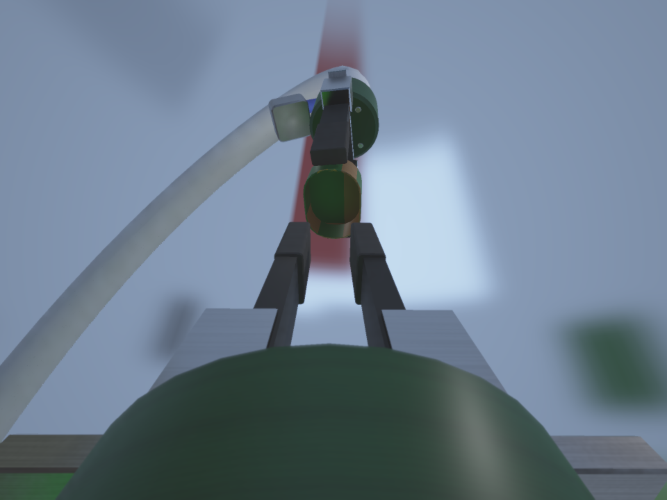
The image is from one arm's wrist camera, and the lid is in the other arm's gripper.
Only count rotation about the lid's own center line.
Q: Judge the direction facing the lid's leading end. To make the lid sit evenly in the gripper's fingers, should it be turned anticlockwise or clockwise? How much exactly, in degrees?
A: 4° anticlockwise

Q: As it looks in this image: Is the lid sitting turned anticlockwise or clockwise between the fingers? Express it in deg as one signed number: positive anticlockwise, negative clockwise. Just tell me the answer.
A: -4
